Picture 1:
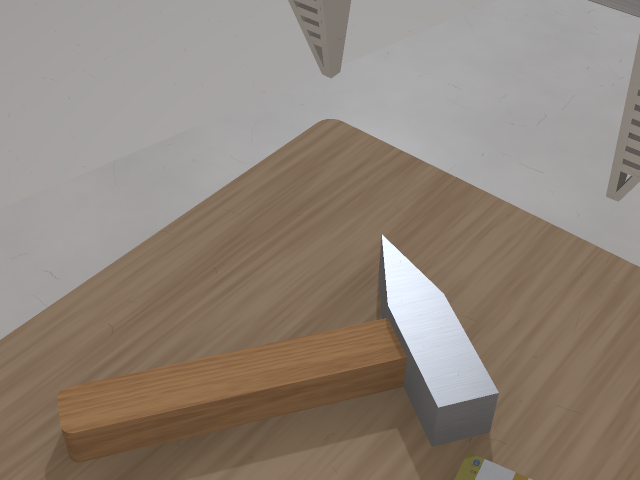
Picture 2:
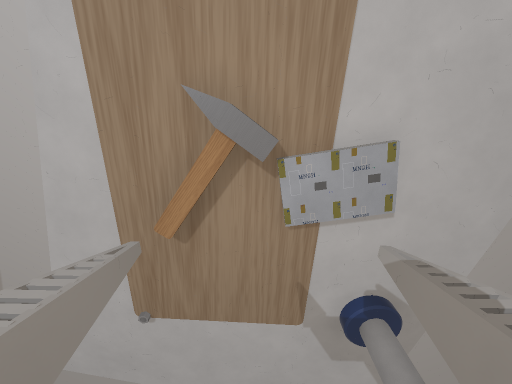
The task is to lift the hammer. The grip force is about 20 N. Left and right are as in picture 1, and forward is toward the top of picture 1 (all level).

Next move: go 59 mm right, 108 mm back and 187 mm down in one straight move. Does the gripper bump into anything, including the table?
Yes
